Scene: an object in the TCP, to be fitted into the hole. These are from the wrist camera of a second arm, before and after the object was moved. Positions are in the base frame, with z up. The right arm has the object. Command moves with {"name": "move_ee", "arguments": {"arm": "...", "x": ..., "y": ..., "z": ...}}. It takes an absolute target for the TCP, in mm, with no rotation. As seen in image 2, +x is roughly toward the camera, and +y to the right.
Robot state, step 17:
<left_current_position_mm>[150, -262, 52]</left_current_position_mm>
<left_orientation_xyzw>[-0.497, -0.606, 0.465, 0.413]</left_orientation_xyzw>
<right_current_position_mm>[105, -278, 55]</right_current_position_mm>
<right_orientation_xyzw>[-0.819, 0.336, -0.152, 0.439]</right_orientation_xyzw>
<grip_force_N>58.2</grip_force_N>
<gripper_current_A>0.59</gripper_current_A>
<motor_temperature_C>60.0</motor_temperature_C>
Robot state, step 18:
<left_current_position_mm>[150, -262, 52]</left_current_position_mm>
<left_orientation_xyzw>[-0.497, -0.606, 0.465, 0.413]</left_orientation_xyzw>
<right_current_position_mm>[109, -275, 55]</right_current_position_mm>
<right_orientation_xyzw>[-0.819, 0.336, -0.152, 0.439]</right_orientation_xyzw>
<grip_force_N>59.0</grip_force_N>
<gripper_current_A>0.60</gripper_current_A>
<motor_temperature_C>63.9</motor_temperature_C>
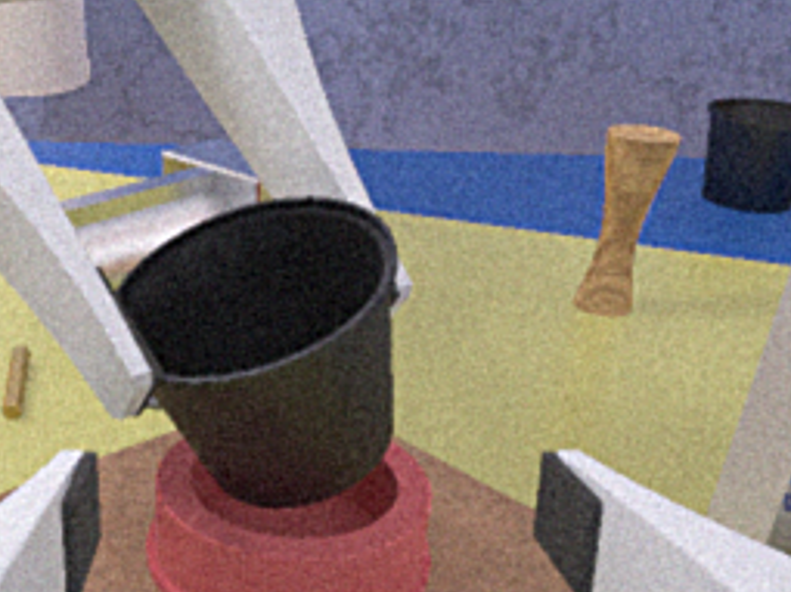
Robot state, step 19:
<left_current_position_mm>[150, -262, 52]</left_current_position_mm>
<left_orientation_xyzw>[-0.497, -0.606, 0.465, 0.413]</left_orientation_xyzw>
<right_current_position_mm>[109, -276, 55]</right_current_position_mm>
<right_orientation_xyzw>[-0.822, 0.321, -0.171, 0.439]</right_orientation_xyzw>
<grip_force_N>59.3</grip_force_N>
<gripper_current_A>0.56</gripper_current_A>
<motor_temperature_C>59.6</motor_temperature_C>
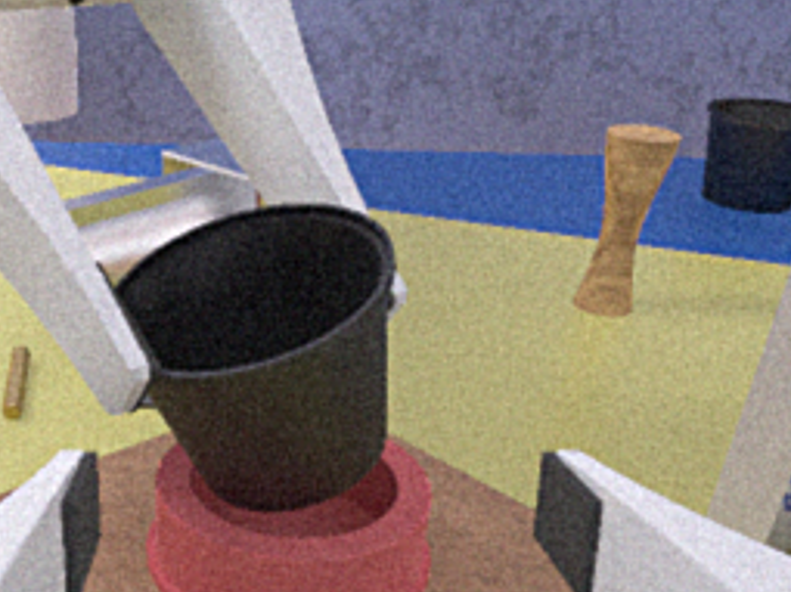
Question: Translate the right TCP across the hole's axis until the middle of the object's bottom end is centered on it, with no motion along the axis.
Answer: {"name": "move_ee", "arguments": {"arm": "right", "x": 110, "y": -275, "z": 55}}
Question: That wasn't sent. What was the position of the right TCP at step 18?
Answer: [109, -275, 55]
